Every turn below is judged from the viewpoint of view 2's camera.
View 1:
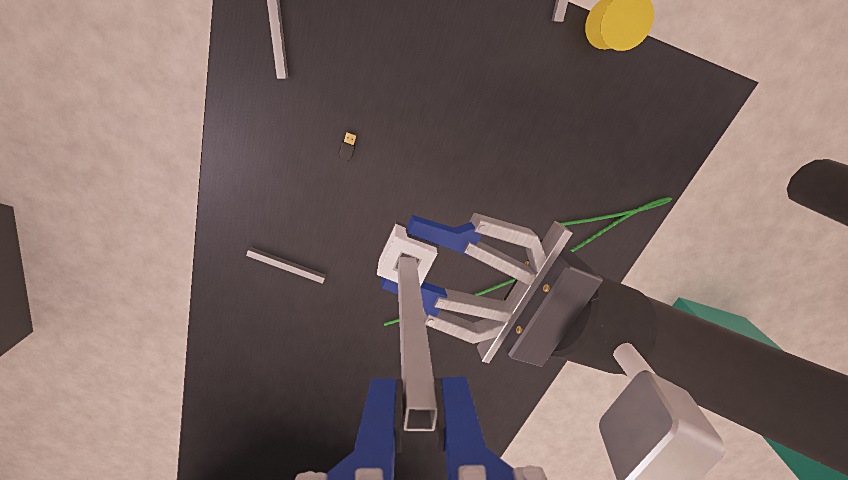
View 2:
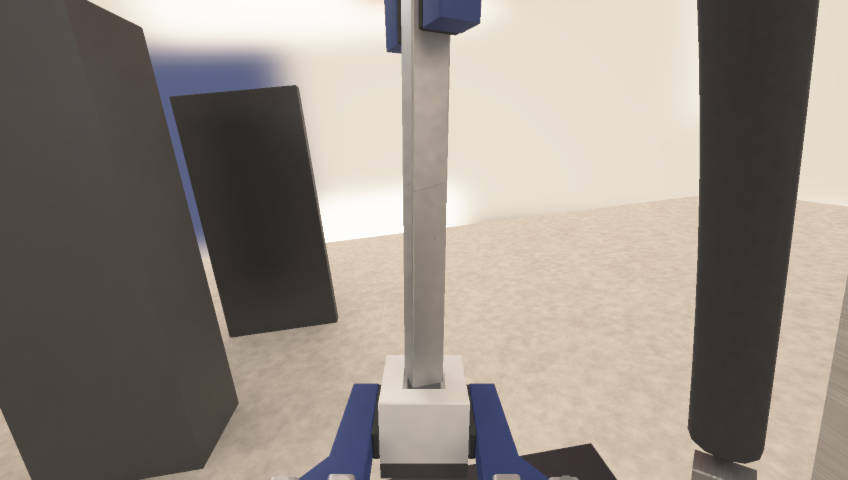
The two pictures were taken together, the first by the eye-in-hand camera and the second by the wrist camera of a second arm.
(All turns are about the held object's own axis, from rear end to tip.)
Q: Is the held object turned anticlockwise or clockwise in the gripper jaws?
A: Clockwise

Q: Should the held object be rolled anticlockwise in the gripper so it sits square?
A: Yes
